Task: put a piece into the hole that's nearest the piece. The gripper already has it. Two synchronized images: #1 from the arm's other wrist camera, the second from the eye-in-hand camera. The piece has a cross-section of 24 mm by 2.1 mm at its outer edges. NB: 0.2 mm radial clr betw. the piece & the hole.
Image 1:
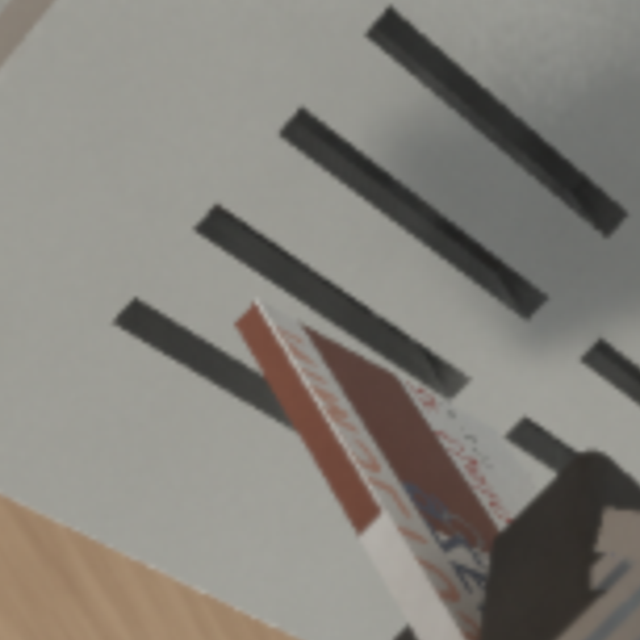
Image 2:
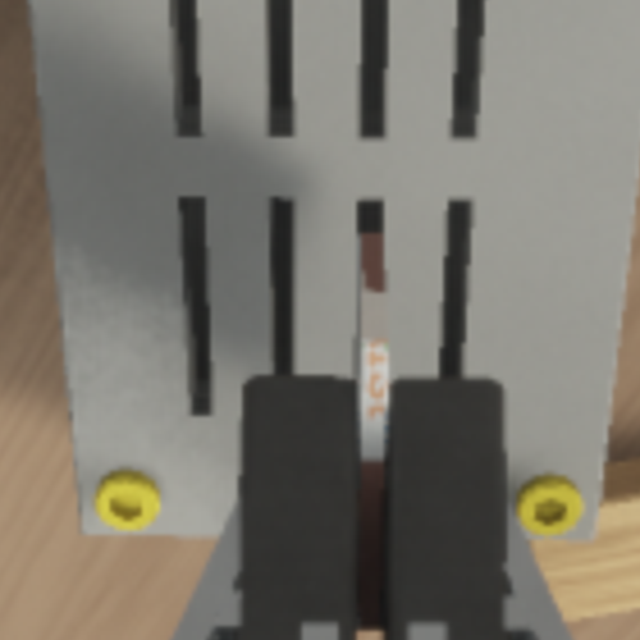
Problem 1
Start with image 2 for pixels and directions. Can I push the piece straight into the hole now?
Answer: No. Swing the piece's tail end 12° further from the camera, pivoting on its leading end. Then slide it straight in.
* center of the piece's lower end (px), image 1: [375, 379]
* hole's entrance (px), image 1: [342, 309]
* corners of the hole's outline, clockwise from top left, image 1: [216, 202], [472, 379], [450, 402], [192, 230]
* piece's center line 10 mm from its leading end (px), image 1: [441, 480]
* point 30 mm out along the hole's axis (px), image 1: [473, 585]
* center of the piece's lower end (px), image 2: [369, 359]
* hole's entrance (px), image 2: [368, 313]
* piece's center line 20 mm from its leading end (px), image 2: [370, 436]
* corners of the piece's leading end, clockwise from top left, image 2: [360, 233], [383, 233], [377, 478], [356, 478]
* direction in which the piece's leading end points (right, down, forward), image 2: [0.02, -0.40, 0.92]
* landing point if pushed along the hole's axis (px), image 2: [368, 313]
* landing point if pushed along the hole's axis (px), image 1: [342, 310]

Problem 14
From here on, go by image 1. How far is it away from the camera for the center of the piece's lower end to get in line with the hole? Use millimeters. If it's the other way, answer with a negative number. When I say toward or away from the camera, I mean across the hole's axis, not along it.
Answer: 0.0

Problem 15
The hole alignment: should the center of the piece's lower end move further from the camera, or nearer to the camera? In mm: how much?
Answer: 0.0 mm
